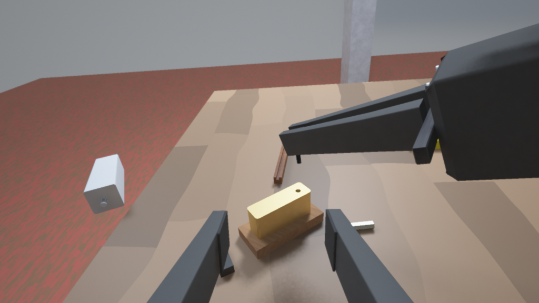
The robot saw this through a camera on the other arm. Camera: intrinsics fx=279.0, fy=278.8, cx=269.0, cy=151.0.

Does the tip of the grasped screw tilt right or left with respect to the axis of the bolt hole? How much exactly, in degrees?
Unclear from this view: somewhere between 6° left and 28° right. I'd look again from closer, or from another side.
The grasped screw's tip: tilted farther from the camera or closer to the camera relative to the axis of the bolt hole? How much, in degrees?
Can't tell exactly from this view: somewhere between 44° closer and 10° farther. I'd look again from closer, or from another side.
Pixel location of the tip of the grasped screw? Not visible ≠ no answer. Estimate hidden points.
[299, 162]
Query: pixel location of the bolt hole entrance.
[298, 190]
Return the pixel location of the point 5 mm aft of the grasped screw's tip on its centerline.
[298, 157]
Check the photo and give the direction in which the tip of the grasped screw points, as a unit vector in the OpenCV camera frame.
[0.18, 0.88, 0.44]
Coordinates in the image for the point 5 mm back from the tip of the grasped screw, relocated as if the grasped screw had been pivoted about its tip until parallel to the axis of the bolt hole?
[299, 157]
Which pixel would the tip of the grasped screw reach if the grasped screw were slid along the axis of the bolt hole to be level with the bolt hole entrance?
[300, 191]
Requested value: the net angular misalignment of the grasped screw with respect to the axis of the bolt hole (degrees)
7
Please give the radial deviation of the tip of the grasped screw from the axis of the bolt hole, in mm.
2.0
